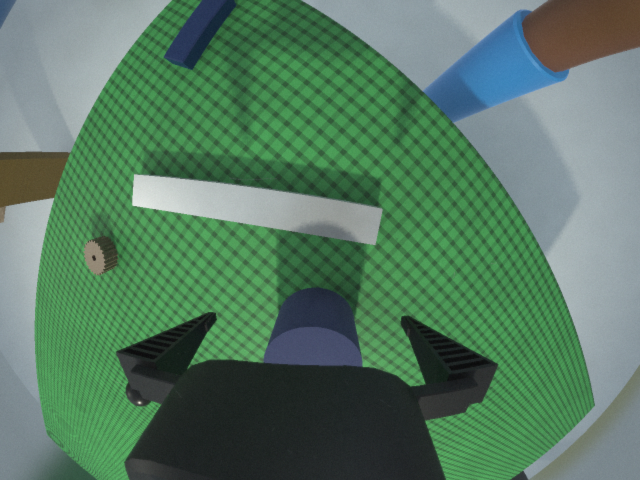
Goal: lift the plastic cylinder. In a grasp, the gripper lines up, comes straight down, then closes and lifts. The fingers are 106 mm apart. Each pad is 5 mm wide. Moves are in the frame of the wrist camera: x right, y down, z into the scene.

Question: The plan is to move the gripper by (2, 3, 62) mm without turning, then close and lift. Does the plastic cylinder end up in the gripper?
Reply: No.

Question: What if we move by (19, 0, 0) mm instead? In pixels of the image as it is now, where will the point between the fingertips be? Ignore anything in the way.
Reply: (340, 321)

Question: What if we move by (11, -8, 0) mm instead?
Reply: (325, 308)
